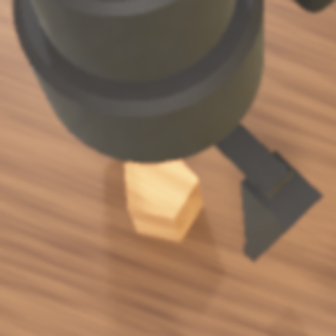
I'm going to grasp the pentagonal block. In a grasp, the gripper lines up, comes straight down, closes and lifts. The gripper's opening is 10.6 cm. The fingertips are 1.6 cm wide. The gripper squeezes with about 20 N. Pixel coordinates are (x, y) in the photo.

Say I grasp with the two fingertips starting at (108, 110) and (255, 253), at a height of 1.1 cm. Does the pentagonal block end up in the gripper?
Yes.
